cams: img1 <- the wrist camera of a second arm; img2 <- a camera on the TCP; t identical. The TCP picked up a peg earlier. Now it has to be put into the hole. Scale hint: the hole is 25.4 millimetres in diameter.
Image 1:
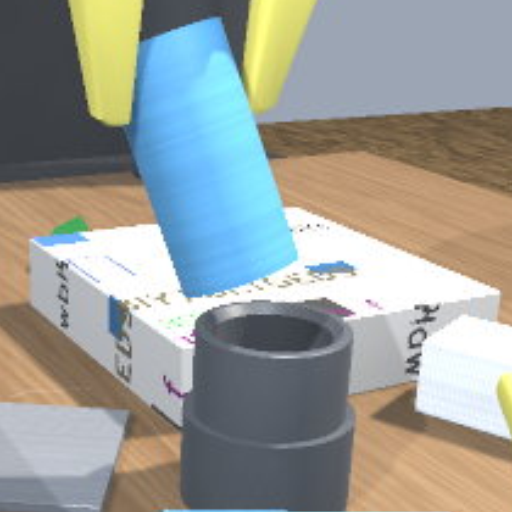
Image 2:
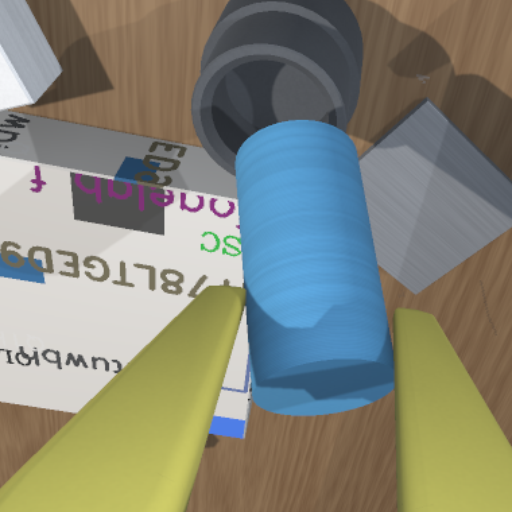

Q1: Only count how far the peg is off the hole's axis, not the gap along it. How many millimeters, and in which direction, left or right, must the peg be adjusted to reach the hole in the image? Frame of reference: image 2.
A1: 7.8 mm, left

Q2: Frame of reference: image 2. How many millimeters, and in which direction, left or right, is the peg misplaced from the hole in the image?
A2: 7.8 mm, right

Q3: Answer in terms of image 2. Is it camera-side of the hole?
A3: No.

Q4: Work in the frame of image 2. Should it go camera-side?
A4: Yes.

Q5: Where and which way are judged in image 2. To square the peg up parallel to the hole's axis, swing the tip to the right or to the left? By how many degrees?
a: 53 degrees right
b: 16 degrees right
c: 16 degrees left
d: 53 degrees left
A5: b

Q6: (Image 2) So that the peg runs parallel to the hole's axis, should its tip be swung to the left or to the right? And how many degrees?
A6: Right, 16 degrees

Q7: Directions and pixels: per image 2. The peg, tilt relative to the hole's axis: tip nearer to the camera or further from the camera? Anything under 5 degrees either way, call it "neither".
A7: Nearer

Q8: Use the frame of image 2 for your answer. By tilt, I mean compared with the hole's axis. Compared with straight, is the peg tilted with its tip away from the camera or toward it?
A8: It's tilted with its tip toward the camera.
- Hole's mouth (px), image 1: (273, 326)
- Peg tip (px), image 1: (241, 275)
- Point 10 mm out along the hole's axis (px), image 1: (276, 280)
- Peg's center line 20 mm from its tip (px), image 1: (209, 182)
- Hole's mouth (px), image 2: (268, 121)
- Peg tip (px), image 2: (297, 163)
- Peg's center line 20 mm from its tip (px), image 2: (307, 244)
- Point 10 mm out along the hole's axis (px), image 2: (261, 144)
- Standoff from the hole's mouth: 11.7 mm
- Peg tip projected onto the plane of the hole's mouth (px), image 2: (303, 135)
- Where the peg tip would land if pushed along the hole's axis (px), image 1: (238, 328)
